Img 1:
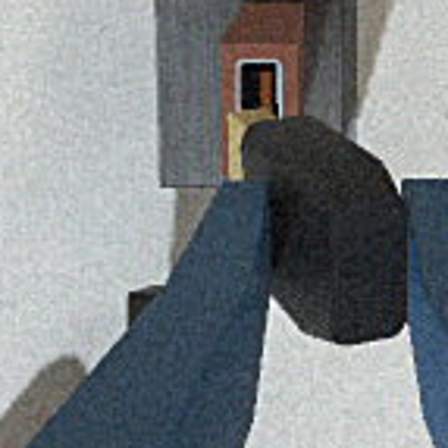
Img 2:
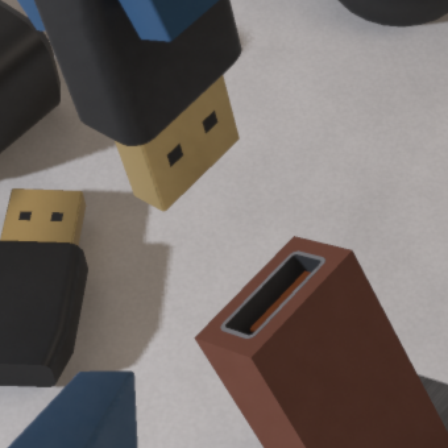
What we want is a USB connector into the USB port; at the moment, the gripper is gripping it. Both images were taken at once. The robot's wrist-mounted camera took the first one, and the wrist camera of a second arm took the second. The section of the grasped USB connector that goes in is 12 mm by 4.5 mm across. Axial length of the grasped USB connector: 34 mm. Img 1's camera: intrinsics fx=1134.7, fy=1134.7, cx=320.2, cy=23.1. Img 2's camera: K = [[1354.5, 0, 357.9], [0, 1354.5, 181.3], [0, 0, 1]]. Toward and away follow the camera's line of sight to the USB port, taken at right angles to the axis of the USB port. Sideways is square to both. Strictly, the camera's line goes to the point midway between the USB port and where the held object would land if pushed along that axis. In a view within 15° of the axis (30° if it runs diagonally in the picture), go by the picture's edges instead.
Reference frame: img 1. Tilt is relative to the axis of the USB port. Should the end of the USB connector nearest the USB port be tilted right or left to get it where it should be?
right
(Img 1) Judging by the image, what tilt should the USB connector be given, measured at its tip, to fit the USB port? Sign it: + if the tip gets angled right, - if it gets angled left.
22°
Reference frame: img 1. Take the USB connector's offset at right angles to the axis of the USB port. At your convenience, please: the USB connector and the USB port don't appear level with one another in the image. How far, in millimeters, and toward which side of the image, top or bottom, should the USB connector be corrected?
Toward the top, 1.2 mm
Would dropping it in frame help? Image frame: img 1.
No
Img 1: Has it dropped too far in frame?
Yes
